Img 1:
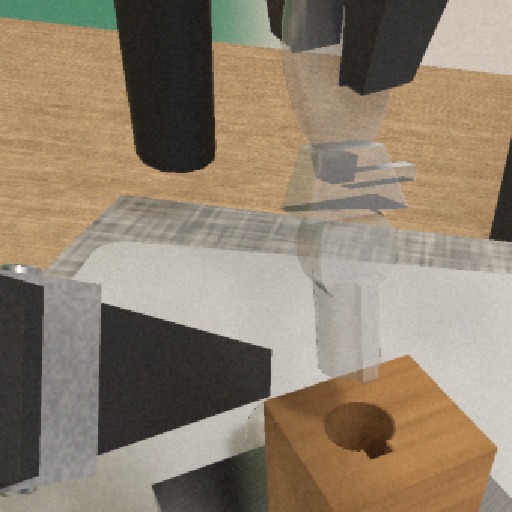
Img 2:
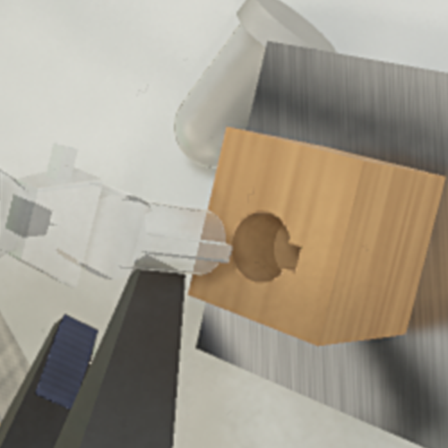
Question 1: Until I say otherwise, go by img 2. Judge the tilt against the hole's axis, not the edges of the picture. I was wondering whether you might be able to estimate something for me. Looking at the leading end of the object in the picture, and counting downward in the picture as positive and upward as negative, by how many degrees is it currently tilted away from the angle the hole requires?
+4°
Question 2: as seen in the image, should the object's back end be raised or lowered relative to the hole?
it should be lowered.
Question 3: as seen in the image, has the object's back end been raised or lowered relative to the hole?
it's been raised.
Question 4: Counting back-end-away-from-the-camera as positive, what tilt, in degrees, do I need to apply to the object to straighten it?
-11 degrees
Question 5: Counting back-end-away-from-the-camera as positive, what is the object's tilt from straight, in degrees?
11 degrees
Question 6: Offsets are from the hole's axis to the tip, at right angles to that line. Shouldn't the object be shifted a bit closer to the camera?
Yes
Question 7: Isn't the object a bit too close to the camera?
No
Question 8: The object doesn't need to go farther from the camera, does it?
No, it doesn't.
